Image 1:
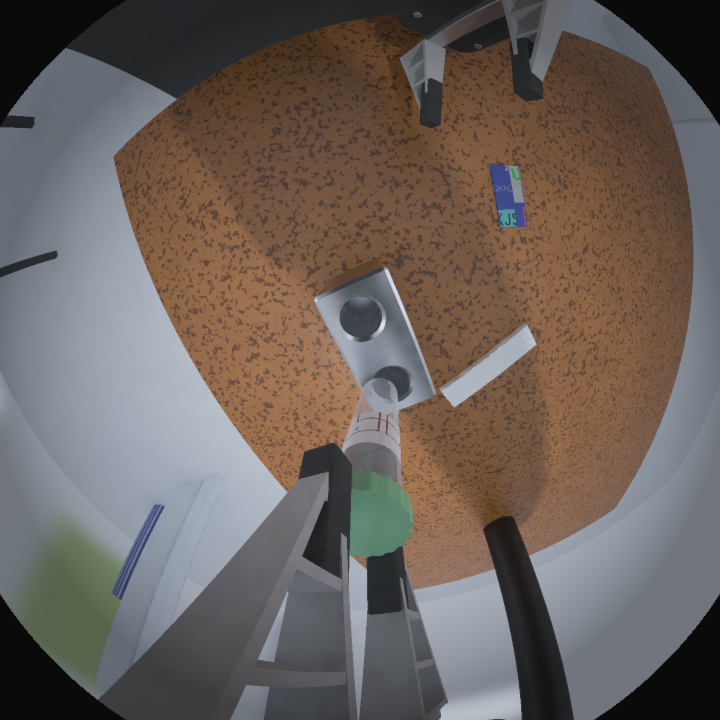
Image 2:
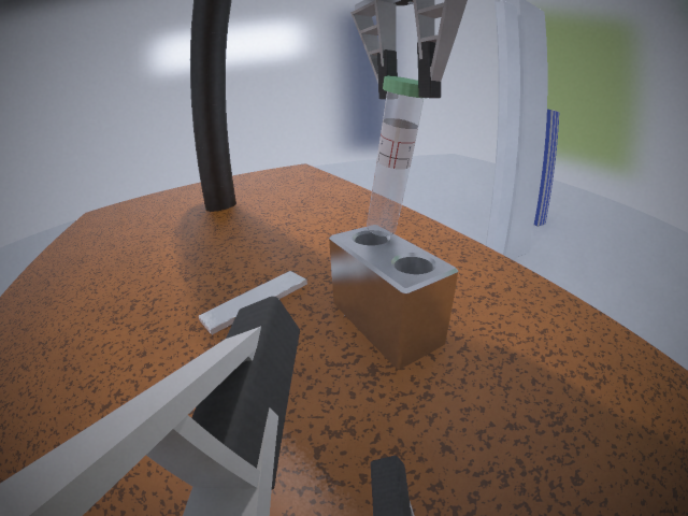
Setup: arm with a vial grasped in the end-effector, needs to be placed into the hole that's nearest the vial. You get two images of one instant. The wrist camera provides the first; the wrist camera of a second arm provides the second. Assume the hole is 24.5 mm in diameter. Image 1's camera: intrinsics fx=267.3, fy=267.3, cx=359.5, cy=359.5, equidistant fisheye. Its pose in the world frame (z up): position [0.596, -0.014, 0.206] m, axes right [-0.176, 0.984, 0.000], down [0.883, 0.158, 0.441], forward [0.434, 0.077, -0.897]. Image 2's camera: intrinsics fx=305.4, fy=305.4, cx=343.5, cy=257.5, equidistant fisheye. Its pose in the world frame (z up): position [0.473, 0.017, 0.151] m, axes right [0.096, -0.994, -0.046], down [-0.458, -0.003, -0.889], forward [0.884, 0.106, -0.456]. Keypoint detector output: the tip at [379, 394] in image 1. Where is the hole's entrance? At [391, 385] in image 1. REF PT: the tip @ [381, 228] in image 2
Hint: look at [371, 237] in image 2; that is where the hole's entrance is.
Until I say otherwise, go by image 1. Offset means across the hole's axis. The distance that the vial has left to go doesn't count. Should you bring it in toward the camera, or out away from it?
In toward the camera
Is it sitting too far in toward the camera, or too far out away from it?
Too far out away from it
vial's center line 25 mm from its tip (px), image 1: [377, 409]
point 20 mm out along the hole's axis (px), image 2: [370, 211]
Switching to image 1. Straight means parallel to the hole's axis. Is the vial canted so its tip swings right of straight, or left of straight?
Right
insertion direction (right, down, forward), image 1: [0.00, -0.44, 0.90]
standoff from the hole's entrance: 5.2 mm
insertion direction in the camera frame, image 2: [0.05, 0.89, 0.46]
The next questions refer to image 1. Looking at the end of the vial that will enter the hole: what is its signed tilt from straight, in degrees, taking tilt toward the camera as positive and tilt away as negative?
-15°
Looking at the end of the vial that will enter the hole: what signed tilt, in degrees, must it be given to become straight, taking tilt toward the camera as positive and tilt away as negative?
15°
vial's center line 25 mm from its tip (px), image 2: [386, 199]
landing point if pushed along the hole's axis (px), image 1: [379, 390]
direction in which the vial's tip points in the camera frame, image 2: [-0.09, 0.75, 0.65]
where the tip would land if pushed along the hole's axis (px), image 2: [381, 234]
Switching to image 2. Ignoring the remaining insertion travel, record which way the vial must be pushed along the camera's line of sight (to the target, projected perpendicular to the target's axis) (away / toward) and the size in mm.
Toward, 5.0 mm
